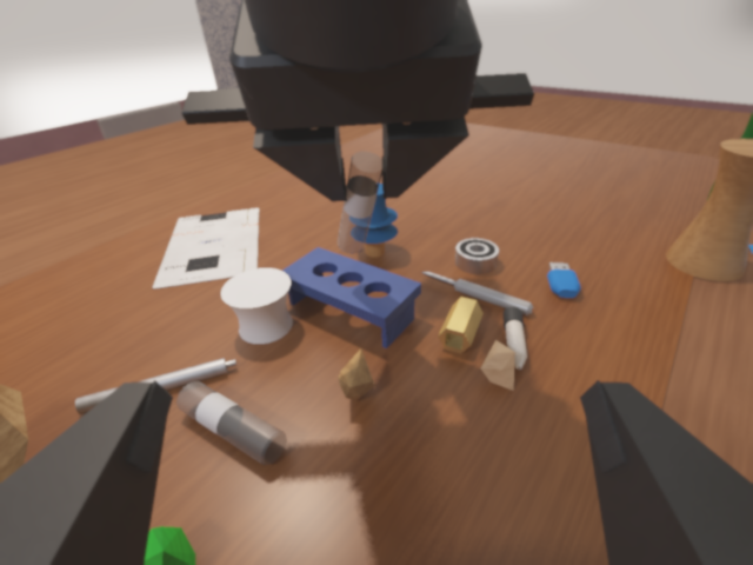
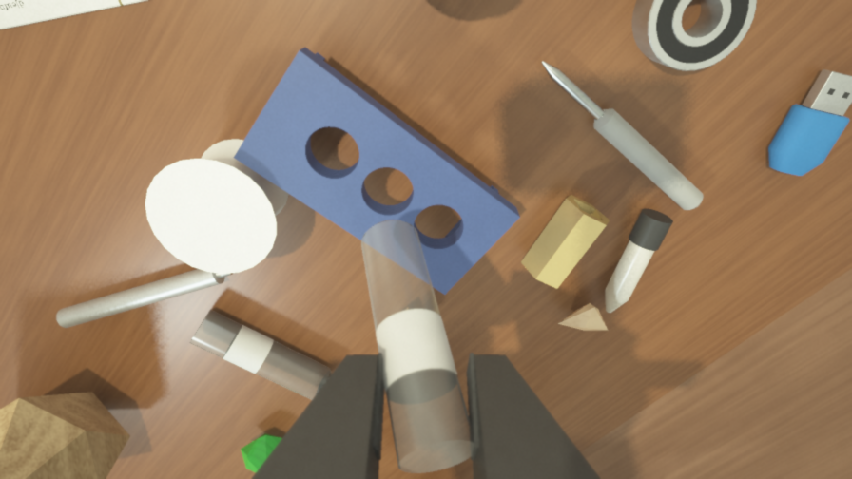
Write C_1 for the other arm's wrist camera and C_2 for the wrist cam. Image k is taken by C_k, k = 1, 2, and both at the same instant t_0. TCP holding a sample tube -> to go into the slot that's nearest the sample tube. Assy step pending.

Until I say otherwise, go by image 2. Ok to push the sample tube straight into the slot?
No. Swing the sample tube's rear end 15° left and 16° towards the camera, pivoting on its tip. Shift the sample tube 2.6 mm left and 2.2 mm towards the camera. Then guide it straight in.
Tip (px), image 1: (350, 244)
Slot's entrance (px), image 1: (350, 279)
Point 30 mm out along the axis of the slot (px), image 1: (346, 235)
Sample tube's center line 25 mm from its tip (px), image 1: (357, 213)
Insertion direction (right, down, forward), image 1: [0.04, 0.82, 0.57]
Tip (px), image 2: (389, 238)
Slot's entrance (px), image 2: (387, 191)
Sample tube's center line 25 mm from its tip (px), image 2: (406, 314)
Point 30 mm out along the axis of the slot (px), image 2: (379, 237)
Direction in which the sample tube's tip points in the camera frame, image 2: [-0.21, -0.72, 0.66]
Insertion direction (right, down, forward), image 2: [0.00, -0.48, 0.88]
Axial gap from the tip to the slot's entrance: 25.5 mm
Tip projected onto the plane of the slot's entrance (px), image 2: (394, 199)
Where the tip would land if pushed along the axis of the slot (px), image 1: (353, 281)
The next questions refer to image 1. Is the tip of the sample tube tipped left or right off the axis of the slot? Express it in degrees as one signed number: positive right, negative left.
-11
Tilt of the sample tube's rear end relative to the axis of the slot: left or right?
Right
